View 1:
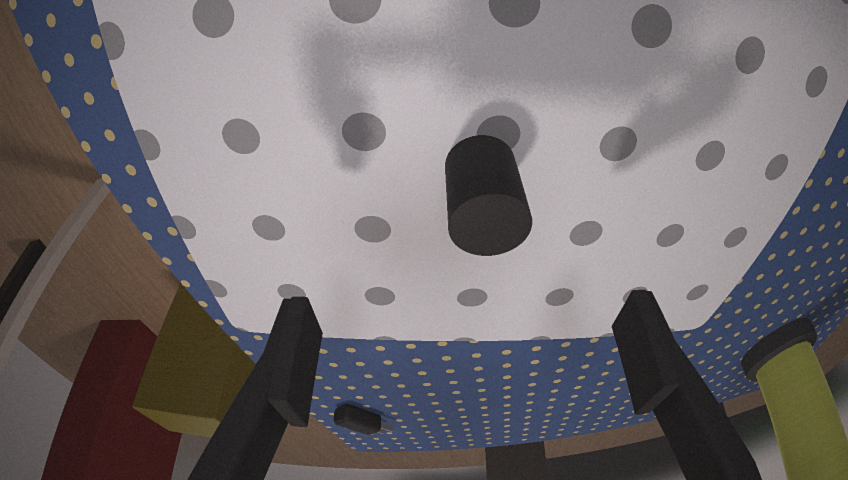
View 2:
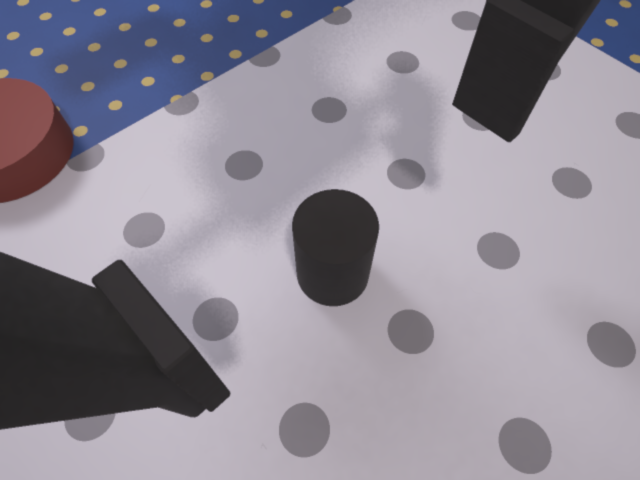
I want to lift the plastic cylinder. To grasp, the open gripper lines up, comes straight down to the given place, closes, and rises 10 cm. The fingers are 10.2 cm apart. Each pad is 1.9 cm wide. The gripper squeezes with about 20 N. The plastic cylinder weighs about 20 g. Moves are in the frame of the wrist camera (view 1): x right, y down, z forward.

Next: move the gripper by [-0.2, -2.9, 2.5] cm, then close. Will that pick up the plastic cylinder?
Yes
